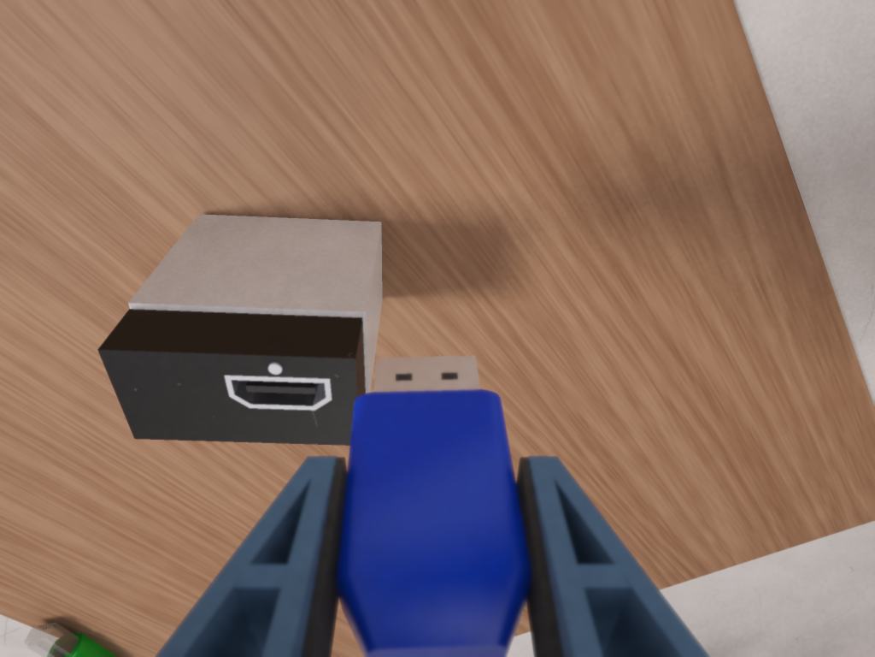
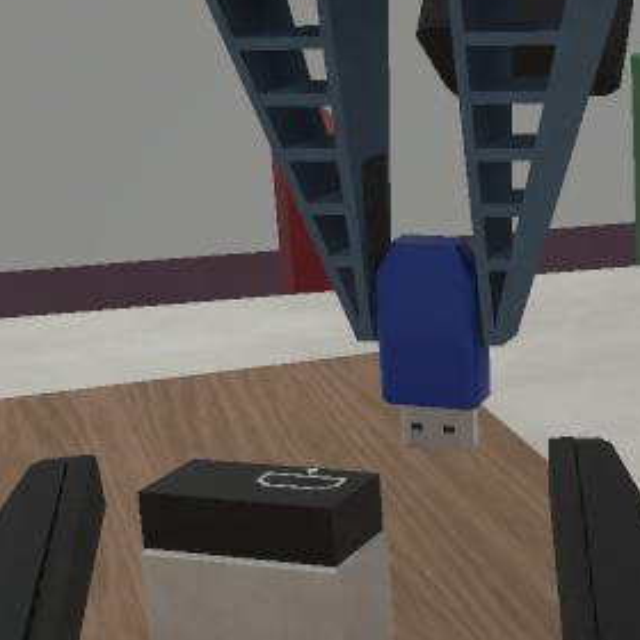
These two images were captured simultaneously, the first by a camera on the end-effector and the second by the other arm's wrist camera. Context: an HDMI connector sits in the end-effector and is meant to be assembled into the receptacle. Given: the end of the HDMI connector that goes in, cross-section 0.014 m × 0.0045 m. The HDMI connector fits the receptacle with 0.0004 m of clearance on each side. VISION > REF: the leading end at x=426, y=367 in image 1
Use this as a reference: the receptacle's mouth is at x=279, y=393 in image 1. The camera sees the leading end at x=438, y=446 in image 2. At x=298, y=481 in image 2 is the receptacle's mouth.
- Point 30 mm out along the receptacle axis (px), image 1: x=223, y=568
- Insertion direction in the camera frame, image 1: [0.00, -0.60, 0.80]
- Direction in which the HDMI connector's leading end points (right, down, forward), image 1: [-0.04, -0.64, 0.77]
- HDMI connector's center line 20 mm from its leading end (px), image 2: x=433, y=340
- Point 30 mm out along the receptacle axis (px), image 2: x=285, y=320
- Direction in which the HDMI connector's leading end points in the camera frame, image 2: [0.03, 0.94, 0.34]
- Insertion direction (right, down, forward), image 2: [0.05, 0.96, 0.29]
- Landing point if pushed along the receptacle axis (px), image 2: x=440, y=472
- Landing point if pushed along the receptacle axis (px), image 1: x=426, y=345
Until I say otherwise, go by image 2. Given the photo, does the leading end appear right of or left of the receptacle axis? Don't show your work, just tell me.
Right
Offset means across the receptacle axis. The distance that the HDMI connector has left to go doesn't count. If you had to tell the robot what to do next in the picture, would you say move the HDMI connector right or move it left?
I'd say move it left.
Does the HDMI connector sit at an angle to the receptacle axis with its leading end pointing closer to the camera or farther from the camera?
Farther
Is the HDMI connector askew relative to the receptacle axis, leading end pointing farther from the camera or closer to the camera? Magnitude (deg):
3 degrees farther
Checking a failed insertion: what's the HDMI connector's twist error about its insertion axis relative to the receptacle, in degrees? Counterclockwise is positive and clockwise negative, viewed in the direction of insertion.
3°
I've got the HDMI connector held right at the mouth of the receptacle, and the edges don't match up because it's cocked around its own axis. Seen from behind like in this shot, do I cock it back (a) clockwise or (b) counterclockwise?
a
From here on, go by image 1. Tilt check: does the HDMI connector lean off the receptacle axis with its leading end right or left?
Left
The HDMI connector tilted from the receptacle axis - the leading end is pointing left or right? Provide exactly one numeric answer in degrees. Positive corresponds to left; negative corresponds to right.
+3
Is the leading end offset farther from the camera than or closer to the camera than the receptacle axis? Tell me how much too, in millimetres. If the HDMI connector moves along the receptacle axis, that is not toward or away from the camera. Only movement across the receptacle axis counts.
14.8 mm closer
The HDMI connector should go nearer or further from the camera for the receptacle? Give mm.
Further, 14.8 mm.
